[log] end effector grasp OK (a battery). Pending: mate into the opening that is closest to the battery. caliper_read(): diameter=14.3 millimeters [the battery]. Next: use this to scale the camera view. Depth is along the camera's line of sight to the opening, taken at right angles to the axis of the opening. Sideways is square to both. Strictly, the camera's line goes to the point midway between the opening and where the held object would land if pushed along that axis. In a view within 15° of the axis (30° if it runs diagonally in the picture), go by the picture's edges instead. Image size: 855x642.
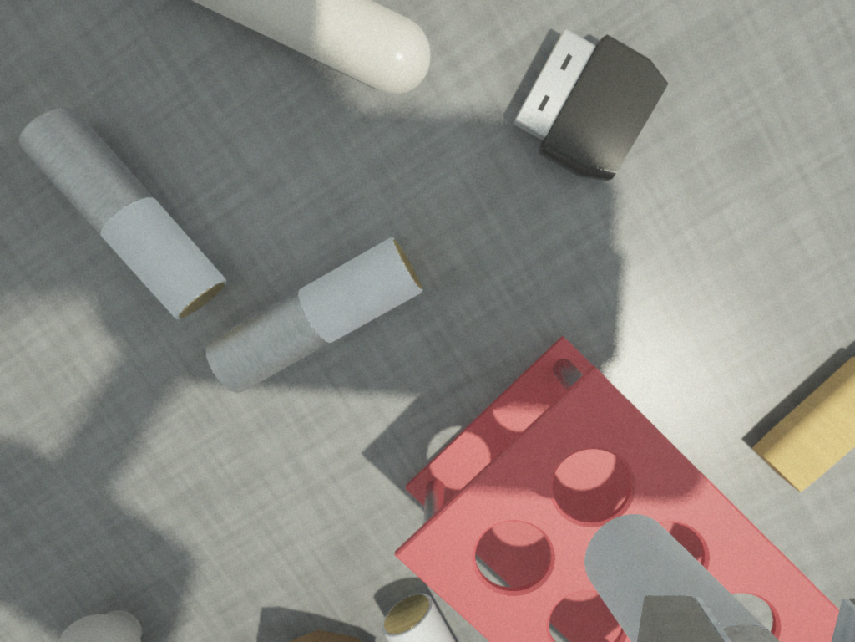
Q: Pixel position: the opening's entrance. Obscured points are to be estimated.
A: (592, 487)
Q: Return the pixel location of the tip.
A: (626, 554)
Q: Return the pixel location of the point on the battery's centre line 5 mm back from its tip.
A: (642, 573)
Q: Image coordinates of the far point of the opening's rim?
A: (610, 520)
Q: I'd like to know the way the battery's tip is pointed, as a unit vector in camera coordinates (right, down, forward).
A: [-0.15, -0.19, 0.97]
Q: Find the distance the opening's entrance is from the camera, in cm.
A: 11.9 cm
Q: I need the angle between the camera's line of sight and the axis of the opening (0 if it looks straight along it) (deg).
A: 29 degrees
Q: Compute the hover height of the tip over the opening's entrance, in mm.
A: 20.6 mm
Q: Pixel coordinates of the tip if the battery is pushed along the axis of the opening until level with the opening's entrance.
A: (593, 493)
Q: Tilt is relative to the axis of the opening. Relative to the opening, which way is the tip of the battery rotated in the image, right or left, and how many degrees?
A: Left, 9 degrees
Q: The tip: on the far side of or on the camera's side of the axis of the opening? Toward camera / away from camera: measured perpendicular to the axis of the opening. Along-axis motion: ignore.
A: far side
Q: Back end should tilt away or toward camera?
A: toward
